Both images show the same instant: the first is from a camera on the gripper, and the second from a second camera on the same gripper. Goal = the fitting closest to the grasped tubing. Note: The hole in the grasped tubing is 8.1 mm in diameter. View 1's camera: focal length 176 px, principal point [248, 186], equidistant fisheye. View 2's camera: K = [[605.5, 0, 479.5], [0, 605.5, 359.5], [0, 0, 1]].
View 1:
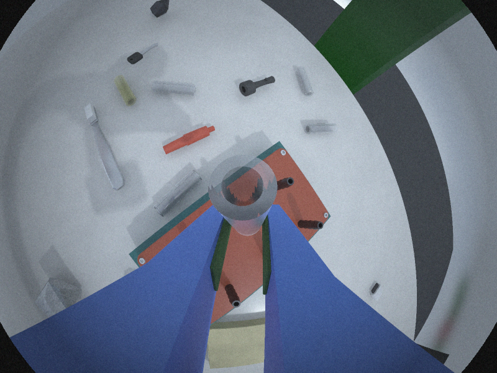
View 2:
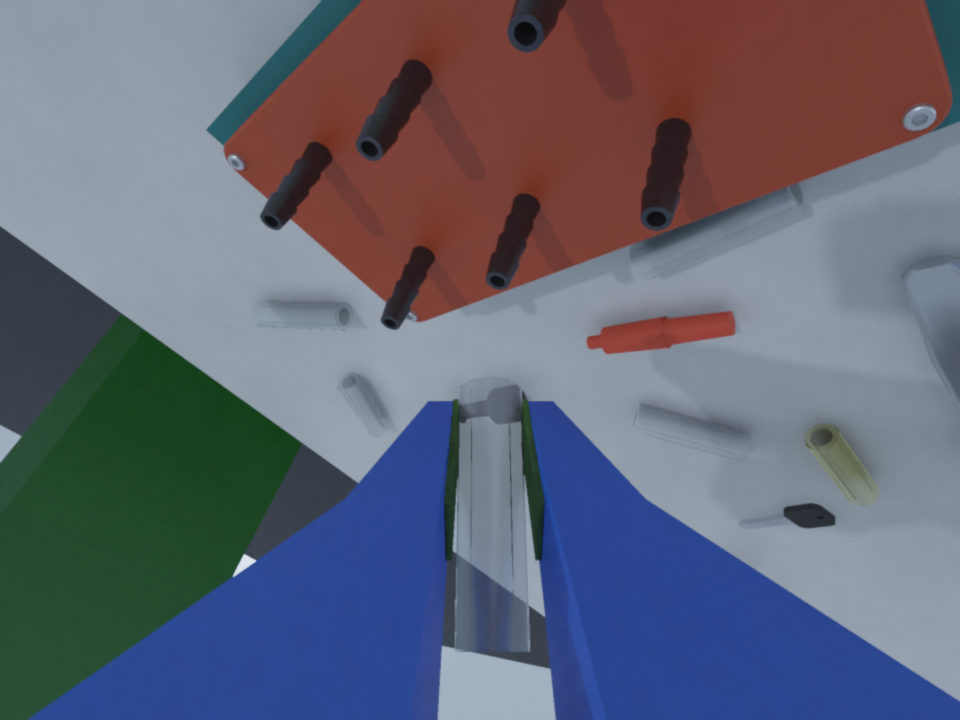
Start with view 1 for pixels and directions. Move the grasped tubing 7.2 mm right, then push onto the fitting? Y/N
No. Swing the grasped tubing's tail end 16 degrees right and 11 degrees down in the image, pivoting on its leading end. Then make that move, and push it straight on.
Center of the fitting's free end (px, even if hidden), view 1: [245, 219]
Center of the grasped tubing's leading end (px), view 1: [247, 221]
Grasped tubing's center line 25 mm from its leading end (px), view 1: [246, 211]
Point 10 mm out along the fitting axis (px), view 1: [250, 219]
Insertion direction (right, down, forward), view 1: [-0.27, 0.14, 0.95]
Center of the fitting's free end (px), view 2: [497, 281]
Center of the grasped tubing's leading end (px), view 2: [490, 389]
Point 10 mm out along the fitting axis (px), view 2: [485, 311]
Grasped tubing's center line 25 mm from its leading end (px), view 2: [491, 506]
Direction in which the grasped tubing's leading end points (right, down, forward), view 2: [0.00, -0.91, 0.42]
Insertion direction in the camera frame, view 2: [0.29, -0.79, 0.54]
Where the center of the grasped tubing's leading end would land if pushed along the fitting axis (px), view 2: [525, 286]
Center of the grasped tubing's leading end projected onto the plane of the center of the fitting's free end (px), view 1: [234, 219]
